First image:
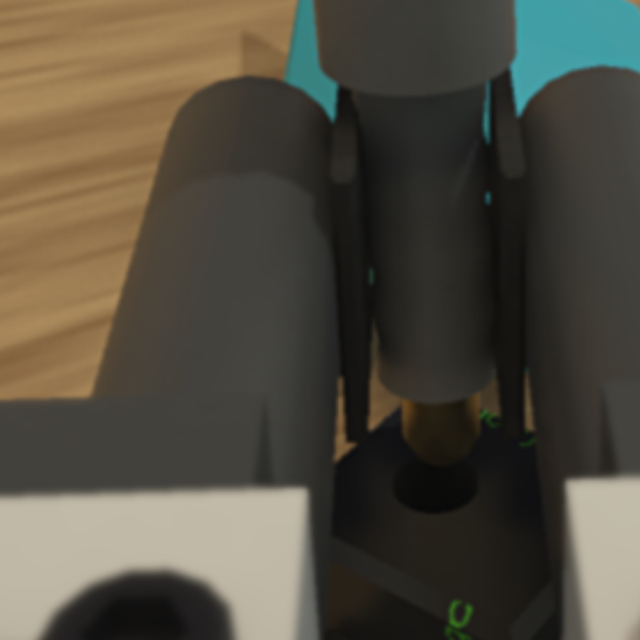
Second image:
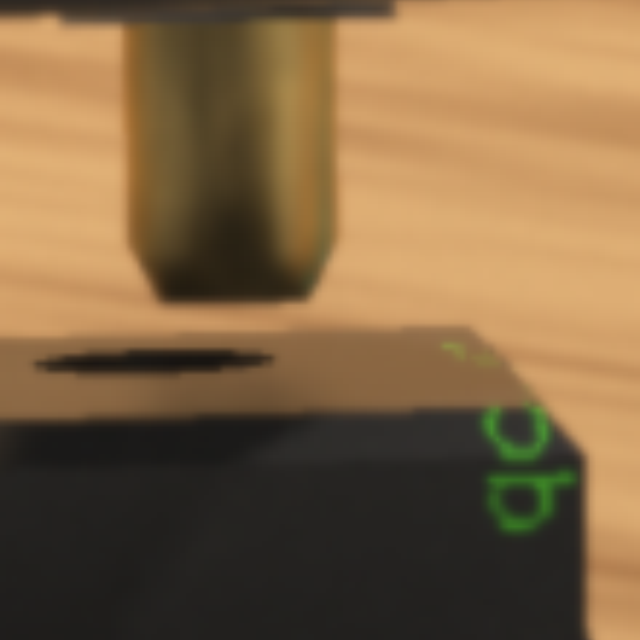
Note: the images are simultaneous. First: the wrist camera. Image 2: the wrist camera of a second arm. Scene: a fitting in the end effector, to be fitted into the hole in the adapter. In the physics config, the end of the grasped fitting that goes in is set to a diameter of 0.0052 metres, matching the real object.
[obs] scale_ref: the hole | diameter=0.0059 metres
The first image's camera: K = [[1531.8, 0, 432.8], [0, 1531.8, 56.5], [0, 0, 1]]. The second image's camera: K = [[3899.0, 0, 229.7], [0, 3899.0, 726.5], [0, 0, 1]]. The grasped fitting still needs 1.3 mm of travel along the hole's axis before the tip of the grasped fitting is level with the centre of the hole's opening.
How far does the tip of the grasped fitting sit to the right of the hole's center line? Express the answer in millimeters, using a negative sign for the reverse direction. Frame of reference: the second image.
+2.0

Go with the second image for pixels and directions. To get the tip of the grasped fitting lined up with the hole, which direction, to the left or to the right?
left

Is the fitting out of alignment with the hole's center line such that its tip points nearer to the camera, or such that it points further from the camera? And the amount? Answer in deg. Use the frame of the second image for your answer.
1 deg nearer

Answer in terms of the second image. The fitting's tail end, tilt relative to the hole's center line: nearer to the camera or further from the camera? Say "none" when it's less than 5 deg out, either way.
none

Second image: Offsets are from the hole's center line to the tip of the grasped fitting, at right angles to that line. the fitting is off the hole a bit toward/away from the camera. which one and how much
away, 0.8 mm

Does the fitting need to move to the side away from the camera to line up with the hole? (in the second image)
No
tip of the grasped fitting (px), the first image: (443, 447)
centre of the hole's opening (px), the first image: (435, 483)
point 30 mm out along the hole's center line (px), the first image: (417, 77)
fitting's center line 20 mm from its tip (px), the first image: (426, 186)
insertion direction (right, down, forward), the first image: [0.04, 0.91, 0.42]
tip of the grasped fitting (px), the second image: (234, 301)
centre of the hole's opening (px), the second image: (154, 361)
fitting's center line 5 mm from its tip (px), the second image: (230, 92)
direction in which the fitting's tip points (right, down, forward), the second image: [0.02, 0.99, 0.17]
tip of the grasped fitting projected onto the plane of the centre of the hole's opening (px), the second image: (235, 356)
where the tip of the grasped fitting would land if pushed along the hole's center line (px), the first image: (443, 463)
